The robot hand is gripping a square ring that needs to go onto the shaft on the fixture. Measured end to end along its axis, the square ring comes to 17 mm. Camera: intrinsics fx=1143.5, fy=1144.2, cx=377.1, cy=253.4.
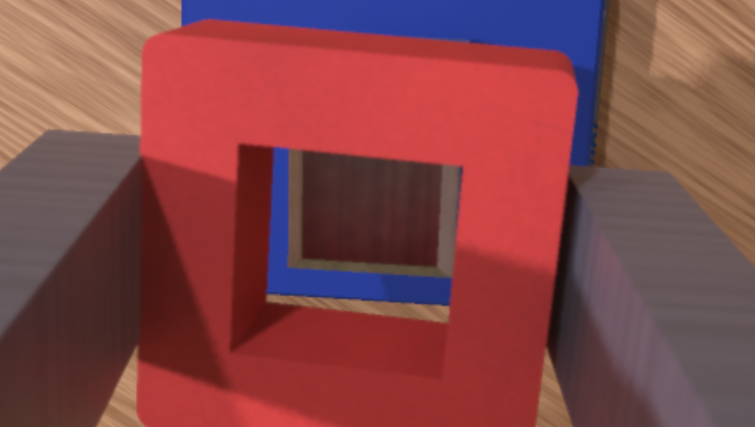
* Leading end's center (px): (366,220)
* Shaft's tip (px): (371,197)
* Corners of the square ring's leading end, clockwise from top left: (192,17), (575,52), (530,412), (182,369)
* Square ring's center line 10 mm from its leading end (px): (352,244)
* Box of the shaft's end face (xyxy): [301, 125, 444, 267]
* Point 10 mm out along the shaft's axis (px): (362,221)
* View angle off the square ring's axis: 16.9 degrees
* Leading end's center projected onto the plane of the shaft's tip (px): (374,196)
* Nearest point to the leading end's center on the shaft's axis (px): (362,221)
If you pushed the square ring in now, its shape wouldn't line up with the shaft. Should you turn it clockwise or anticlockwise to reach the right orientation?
Turn it anticlockwise.
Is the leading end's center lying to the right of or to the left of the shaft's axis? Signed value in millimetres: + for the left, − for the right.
-0.4
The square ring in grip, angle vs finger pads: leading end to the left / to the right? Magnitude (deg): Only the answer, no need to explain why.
7.9 degrees right
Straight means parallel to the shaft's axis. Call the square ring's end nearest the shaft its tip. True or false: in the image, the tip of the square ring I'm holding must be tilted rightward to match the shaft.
False
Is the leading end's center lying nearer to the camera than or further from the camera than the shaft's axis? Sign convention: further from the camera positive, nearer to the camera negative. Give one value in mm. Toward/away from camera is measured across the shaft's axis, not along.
-0.2
